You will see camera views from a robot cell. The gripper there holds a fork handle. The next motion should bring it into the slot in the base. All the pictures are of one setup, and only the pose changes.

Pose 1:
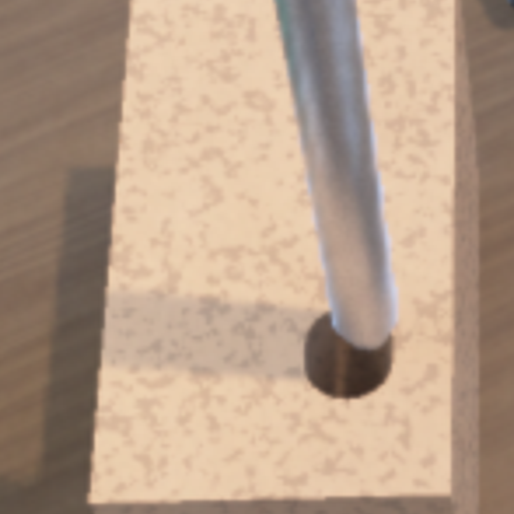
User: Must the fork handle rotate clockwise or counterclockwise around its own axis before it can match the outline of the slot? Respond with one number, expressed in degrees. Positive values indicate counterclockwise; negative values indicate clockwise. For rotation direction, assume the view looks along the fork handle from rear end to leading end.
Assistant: -2
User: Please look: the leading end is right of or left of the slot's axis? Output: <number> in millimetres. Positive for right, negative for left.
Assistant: 2.5

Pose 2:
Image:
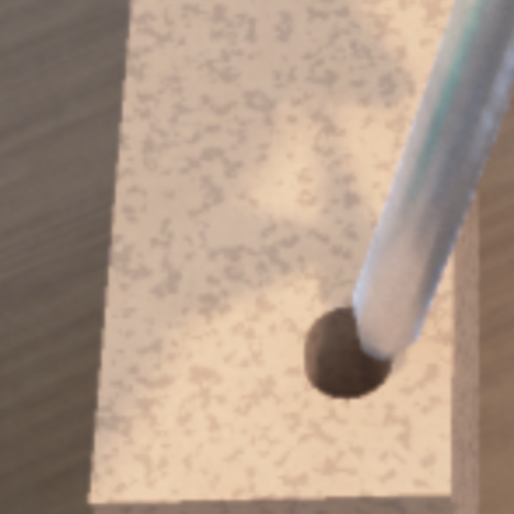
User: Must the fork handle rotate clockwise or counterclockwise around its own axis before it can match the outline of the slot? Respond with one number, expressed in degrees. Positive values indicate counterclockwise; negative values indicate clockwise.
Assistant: -10
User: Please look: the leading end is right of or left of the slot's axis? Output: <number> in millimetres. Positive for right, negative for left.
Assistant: 3.3
